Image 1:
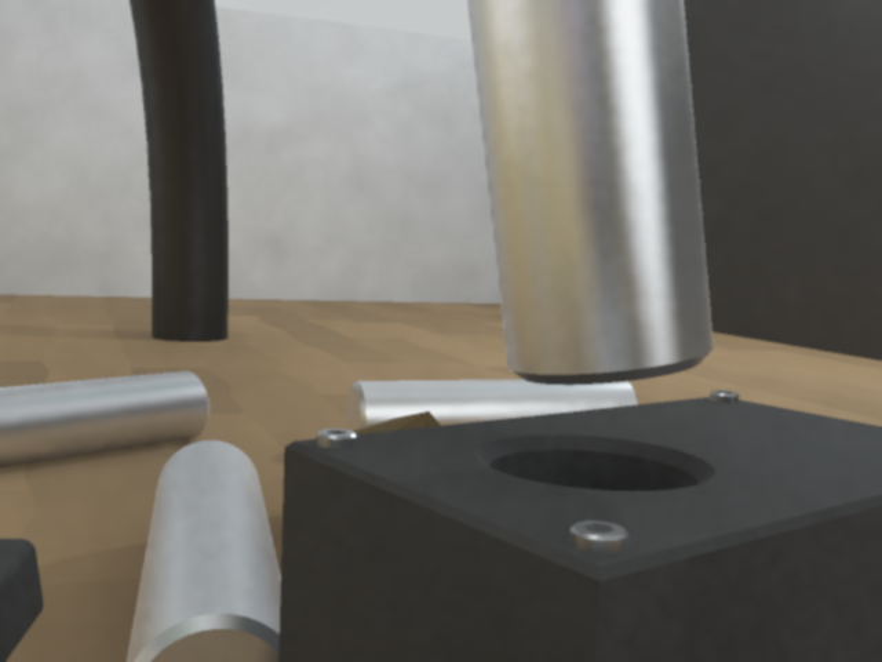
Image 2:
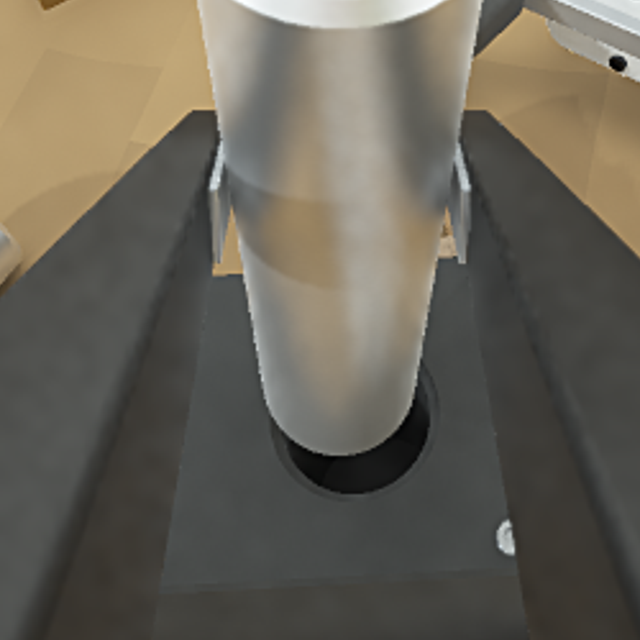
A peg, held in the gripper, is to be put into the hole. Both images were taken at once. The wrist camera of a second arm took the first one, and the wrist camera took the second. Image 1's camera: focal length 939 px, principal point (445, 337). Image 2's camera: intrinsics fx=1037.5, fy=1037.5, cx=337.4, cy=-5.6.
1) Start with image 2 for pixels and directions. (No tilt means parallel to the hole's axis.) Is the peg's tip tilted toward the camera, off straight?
No.
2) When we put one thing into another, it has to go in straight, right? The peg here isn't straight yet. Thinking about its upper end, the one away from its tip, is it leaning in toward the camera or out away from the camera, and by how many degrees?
In toward the camera, 7 degrees.
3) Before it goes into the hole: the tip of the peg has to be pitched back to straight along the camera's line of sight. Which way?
Toward the lens
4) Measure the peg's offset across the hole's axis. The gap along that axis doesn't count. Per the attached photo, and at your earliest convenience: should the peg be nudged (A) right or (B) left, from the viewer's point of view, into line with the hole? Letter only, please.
A
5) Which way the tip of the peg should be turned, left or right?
It should be turned to the right.
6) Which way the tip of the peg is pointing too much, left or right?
It points too much to the left.
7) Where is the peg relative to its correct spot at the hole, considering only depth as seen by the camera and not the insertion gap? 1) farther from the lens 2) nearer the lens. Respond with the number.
1
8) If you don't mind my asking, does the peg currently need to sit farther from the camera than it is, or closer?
closer
